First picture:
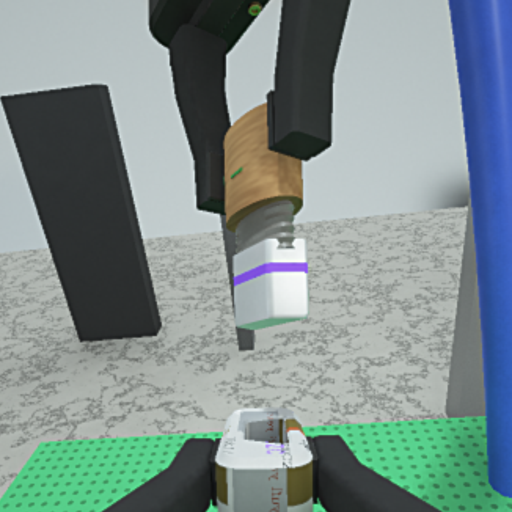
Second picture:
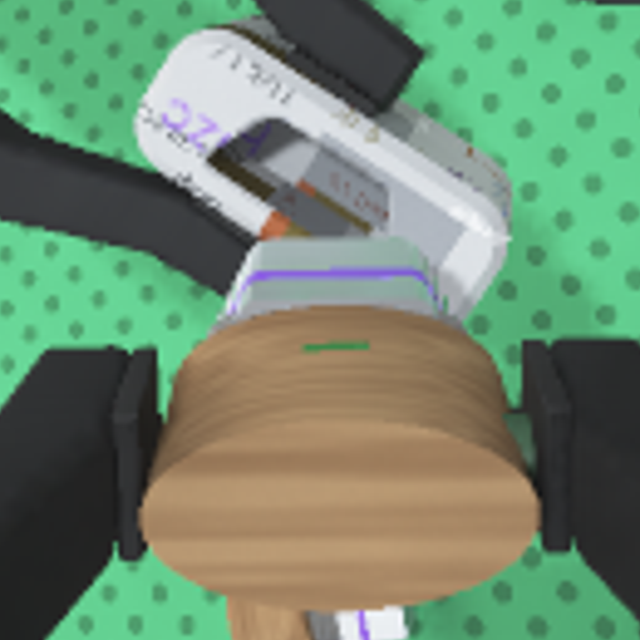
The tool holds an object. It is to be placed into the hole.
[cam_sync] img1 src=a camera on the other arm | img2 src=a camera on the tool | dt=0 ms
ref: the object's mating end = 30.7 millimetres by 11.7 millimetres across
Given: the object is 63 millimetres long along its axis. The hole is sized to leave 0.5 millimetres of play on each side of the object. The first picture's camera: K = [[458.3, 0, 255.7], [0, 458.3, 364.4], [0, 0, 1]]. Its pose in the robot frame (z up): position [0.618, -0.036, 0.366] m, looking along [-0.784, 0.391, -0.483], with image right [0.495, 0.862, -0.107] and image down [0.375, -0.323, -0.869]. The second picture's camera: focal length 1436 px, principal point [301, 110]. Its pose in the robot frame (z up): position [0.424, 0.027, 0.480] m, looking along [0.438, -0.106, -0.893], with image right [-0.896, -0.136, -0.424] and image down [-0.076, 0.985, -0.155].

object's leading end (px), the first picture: [265, 323]
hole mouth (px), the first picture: [265, 428]
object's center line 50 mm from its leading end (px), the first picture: [261, 170]
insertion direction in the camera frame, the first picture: [0.03, 0.99, 0.12]
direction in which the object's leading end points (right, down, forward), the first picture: [0.03, 1.00, -0.05]
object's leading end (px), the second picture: [335, 279]
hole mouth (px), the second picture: [309, 186]
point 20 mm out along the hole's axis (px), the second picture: [286, 212]
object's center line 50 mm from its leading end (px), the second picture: [338, 449]
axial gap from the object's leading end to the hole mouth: 0.0313 m
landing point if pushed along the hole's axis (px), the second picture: [364, 229]
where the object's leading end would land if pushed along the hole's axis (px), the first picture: [267, 419]
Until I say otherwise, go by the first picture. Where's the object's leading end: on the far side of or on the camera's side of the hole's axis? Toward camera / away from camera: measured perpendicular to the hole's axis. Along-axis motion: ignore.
far side
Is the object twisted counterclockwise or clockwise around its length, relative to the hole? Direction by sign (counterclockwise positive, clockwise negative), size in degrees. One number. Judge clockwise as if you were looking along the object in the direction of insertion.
33
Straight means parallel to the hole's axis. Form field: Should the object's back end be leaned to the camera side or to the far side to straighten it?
The back end should be leaned 10° to the camera side.
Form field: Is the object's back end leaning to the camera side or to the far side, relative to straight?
The back end leans 10° to the far side.
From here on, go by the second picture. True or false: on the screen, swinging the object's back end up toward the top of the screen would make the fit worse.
False
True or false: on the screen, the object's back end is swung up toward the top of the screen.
False
